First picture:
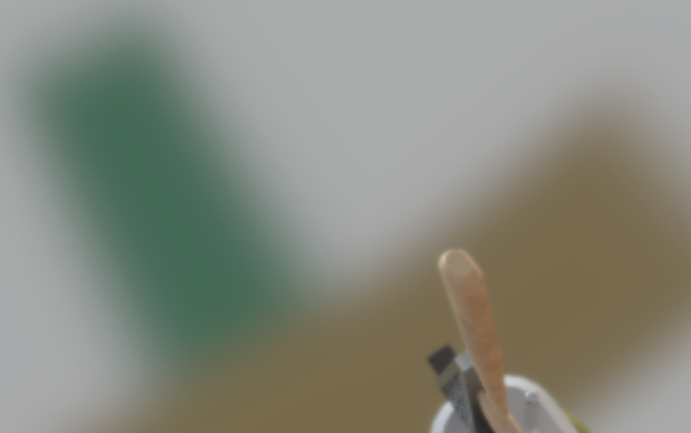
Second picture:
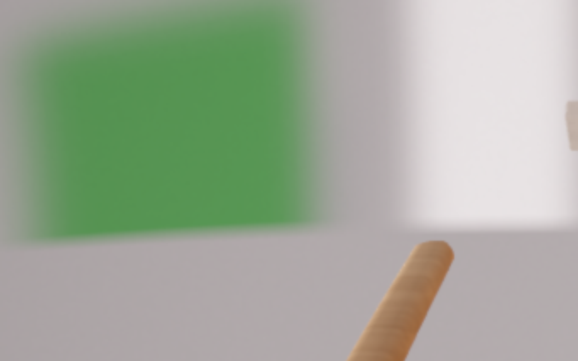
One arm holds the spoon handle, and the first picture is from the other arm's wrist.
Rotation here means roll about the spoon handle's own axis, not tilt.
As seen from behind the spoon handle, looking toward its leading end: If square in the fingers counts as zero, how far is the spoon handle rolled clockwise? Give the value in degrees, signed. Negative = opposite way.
2
